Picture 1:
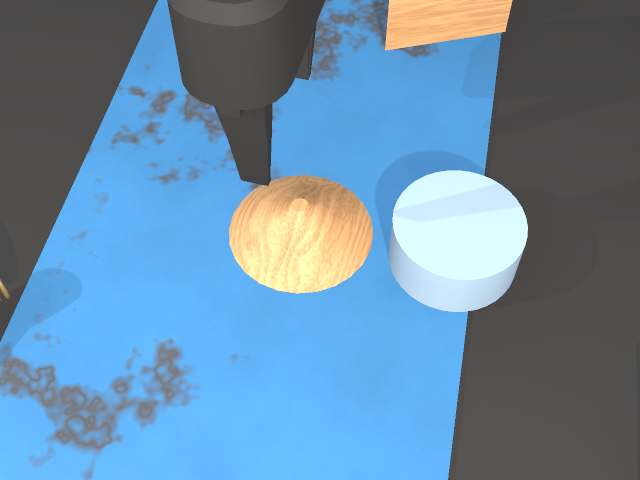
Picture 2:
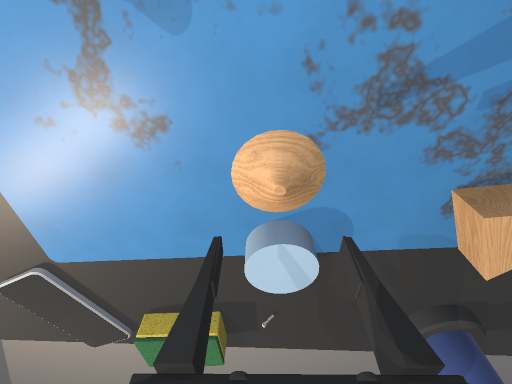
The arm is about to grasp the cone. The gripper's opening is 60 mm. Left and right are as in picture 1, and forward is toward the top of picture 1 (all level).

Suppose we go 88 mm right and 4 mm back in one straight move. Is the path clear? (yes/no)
yes
